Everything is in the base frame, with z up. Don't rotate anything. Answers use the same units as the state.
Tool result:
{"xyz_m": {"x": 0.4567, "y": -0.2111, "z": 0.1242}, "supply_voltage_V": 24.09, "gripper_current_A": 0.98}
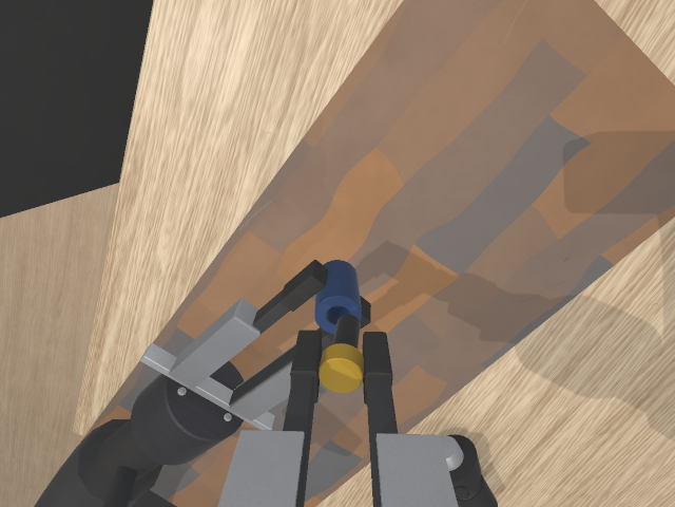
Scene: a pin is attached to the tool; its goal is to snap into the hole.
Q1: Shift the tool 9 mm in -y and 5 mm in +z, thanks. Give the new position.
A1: {"x": 0.4567, "y": -0.2201, "z": 0.1292}

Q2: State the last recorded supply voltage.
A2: 24.09 V
